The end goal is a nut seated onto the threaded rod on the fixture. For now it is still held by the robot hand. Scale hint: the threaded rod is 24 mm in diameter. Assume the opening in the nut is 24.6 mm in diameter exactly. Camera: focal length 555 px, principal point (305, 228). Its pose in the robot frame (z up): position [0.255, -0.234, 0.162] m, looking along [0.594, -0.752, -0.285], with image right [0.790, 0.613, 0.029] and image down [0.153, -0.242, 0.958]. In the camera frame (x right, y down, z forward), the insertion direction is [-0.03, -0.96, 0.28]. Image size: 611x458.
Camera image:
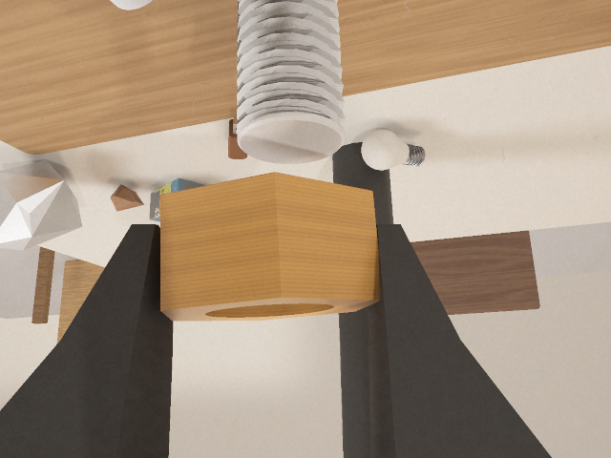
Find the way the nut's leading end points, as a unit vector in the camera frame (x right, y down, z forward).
[-0.06, -0.97, 0.23]

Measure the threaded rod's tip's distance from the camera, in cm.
12.0 cm

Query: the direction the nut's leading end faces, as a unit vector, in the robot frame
[-0.06, 0.02, -1.00]

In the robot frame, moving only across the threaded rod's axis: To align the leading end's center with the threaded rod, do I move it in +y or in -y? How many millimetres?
+y, 0.4 mm

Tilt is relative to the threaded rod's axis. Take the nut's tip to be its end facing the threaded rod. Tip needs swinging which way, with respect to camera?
Away from the camera.

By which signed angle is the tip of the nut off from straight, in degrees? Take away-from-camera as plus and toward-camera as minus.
-3°

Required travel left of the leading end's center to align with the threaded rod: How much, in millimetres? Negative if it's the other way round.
-5.6

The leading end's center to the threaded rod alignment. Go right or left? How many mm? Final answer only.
Right, 5.6 mm

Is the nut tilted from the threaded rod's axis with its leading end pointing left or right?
Left

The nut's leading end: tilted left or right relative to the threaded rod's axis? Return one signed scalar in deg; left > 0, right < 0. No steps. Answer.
2

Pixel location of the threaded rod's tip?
(291, 144)

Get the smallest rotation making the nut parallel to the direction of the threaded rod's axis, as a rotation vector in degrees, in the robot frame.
[-1, -3, 0]

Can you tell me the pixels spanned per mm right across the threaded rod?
4.7

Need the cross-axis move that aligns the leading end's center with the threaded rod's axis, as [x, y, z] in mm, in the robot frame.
[6.6, 0.4, 0.0]

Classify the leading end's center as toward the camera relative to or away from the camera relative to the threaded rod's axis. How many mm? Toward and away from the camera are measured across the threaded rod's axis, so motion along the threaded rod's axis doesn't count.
Toward, 3.5 mm

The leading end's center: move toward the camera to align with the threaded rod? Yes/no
No

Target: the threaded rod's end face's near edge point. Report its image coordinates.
(292, 120)

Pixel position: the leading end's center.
(265, 208)

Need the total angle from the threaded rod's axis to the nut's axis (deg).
4°
